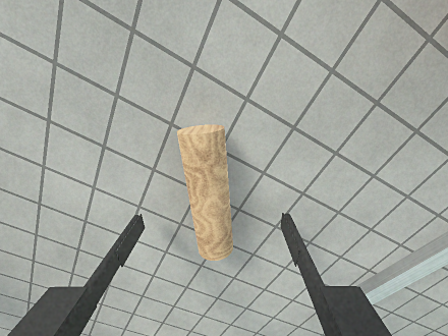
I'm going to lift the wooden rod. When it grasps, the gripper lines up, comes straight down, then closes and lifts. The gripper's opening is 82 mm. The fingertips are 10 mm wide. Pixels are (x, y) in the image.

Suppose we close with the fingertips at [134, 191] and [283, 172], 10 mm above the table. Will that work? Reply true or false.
true
